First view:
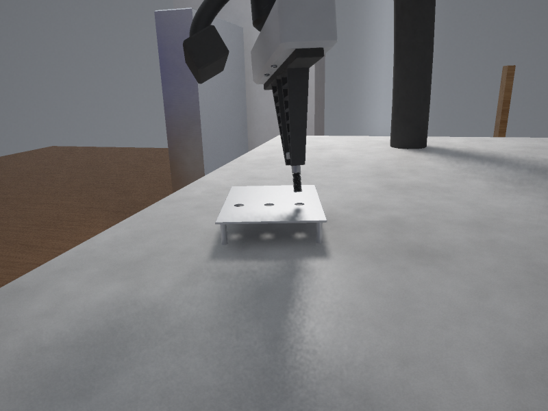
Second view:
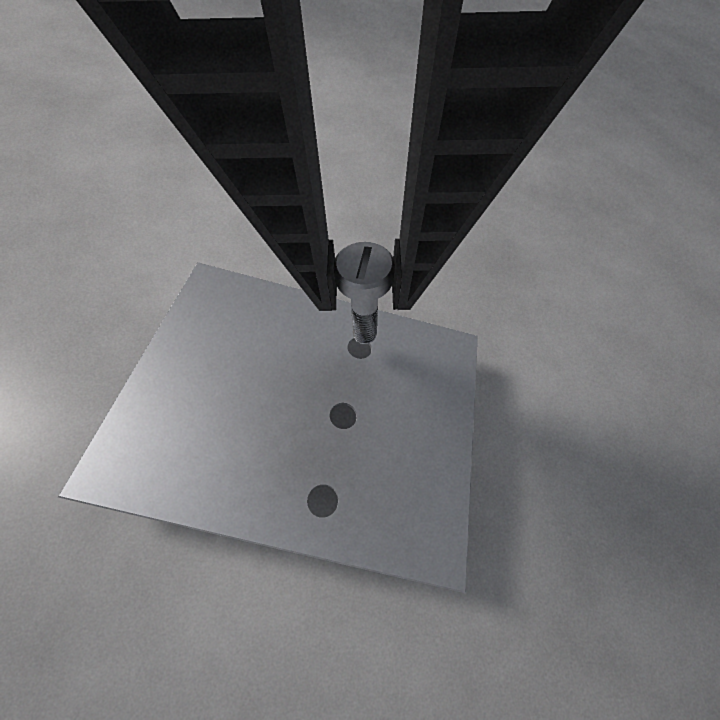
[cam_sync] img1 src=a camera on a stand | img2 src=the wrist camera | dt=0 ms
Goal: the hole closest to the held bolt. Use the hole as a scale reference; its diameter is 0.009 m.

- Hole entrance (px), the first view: [299, 204]
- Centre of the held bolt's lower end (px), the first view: [297, 191]
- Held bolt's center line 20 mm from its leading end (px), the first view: [296, 168]
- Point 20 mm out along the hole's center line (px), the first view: [299, 181]
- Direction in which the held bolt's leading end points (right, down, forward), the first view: [0.08, 0.99, 0.14]
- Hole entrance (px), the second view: [359, 347]
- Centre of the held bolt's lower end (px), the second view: [364, 334]
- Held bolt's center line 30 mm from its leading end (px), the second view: [364, 274]
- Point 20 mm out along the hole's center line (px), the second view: [369, 315]
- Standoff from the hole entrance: 11.3 mm
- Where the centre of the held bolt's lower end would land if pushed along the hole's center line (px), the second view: [359, 351]
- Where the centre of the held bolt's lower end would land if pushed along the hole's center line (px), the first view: [297, 204]
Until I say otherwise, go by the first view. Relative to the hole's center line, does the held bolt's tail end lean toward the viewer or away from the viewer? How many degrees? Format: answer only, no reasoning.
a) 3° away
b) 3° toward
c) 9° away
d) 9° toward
c
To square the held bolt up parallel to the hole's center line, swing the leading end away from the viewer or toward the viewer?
Away
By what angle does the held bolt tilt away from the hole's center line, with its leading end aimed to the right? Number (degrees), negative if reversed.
4
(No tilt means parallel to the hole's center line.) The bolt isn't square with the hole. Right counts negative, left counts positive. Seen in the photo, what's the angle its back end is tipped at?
4°
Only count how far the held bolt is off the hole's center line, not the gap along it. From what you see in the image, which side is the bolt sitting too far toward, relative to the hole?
The left
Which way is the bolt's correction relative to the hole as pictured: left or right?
Right
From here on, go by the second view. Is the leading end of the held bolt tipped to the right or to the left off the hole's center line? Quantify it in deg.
Right, 9°
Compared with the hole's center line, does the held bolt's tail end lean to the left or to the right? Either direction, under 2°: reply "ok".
Left
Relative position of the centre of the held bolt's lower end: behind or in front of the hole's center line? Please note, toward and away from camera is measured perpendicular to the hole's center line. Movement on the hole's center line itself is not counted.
In front
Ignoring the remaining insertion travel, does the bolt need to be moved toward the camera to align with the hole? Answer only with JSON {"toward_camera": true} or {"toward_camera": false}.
{"toward_camera": false}
